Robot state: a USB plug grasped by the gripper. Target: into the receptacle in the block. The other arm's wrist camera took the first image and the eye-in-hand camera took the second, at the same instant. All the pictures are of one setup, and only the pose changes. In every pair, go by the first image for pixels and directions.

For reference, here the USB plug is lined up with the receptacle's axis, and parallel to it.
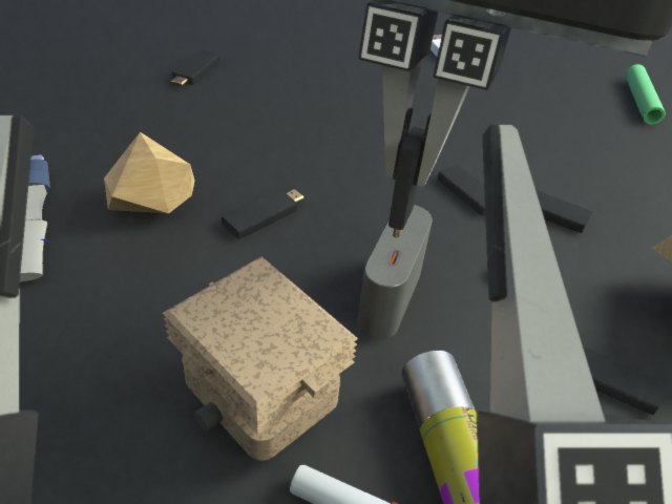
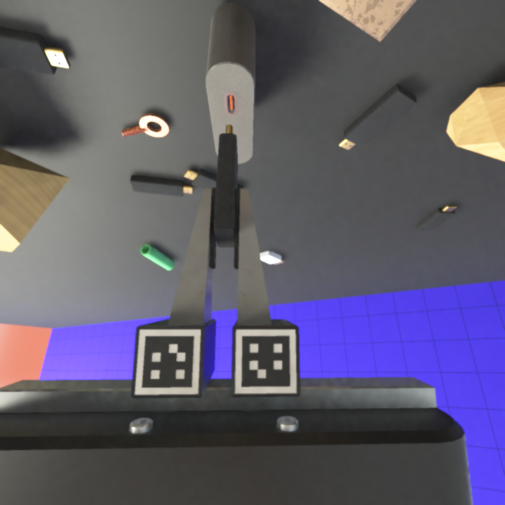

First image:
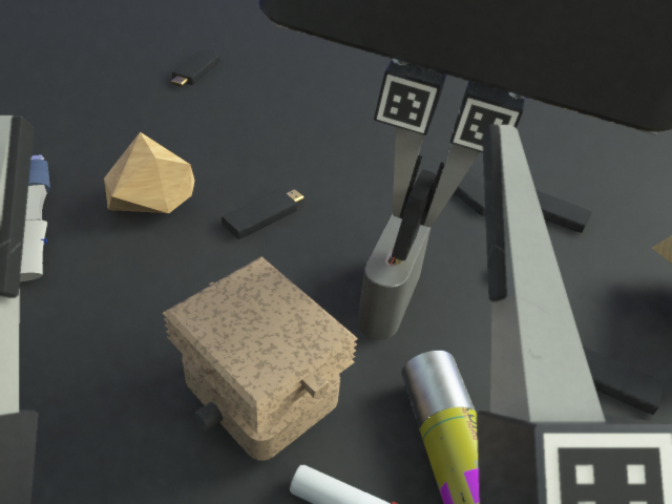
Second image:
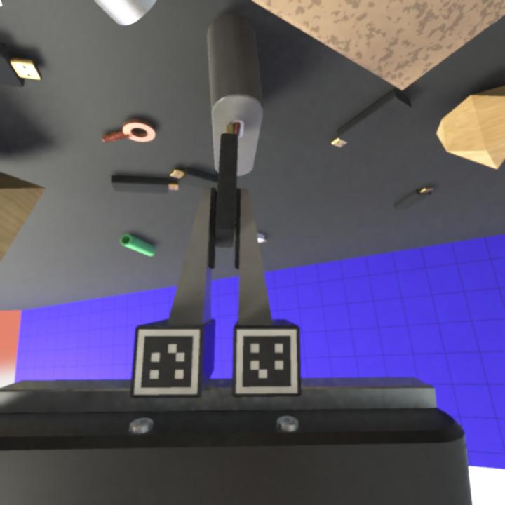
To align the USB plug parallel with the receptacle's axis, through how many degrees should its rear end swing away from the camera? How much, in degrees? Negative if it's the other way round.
9

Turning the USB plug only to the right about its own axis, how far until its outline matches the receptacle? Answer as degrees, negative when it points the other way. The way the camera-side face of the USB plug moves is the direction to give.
1
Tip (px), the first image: (400,256)
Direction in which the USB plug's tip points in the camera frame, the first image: [-0.11, 0.59, 0.80]
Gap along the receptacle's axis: 0.7 mm

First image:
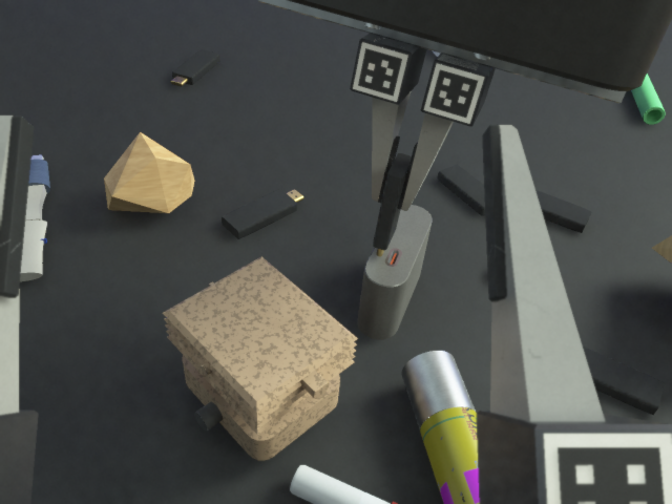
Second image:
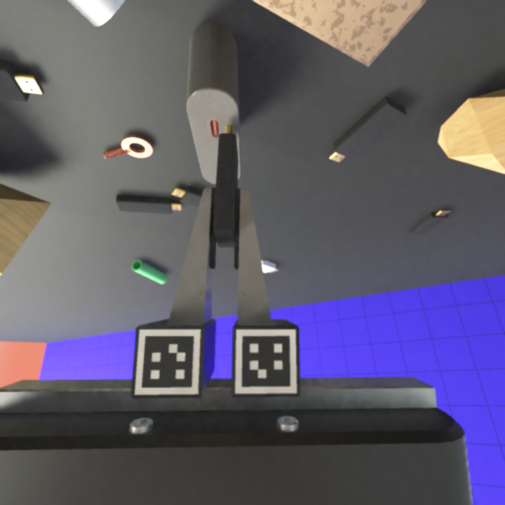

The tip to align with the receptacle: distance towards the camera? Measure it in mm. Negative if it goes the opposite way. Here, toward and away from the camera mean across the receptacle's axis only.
1.3

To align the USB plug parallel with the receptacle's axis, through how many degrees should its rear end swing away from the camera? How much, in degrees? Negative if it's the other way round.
0

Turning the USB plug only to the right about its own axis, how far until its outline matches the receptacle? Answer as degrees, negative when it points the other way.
-1
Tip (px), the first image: (381,250)
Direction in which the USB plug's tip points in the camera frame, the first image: [-0.11, 0.71, 0.70]
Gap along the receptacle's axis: 1.5 mm

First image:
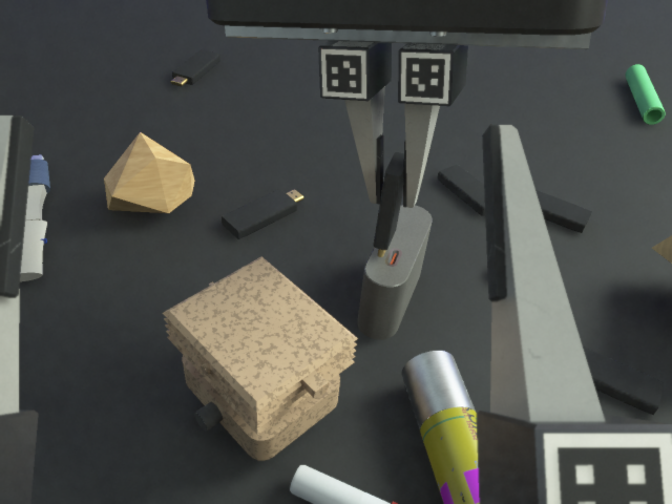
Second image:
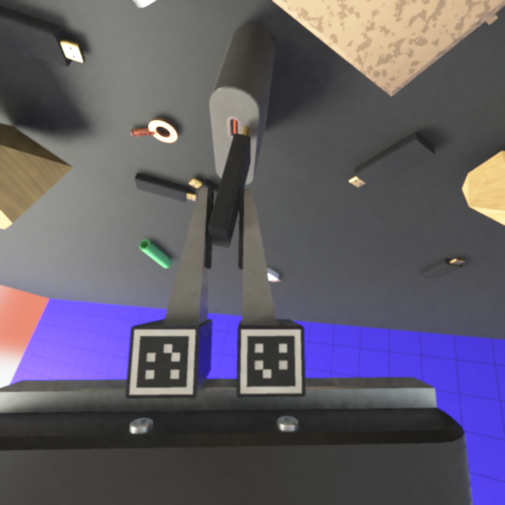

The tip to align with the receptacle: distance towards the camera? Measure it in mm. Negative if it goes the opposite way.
1.3

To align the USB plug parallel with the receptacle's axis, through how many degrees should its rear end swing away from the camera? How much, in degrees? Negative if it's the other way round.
-1

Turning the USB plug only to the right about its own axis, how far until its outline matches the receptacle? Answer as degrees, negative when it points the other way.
-2
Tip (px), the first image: (382,251)
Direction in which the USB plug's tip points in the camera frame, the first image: [-0.08, 0.73, 0.68]
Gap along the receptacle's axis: 1.2 mm
